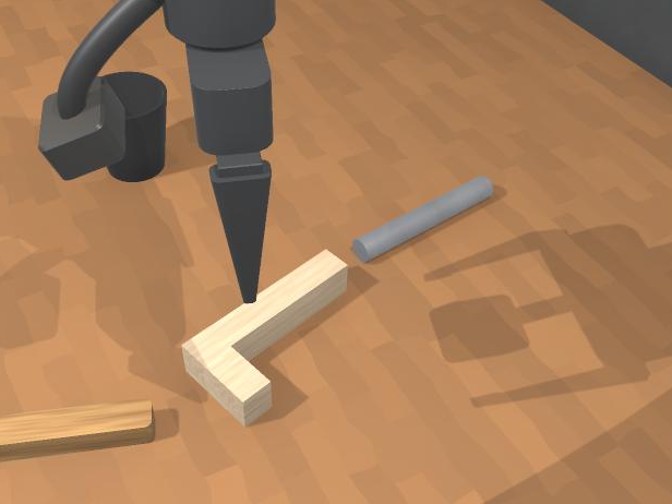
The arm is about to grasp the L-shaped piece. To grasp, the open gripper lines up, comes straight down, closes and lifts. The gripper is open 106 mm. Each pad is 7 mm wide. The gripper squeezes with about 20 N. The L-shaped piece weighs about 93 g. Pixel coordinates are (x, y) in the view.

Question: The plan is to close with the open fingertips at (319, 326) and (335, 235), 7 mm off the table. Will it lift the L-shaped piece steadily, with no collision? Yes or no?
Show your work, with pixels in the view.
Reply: Way in: clear.
The fingers overlap it by 24 mm from their tips.
They meet a corner or a slope.
That's too steep for friction to hold.
Answer: No
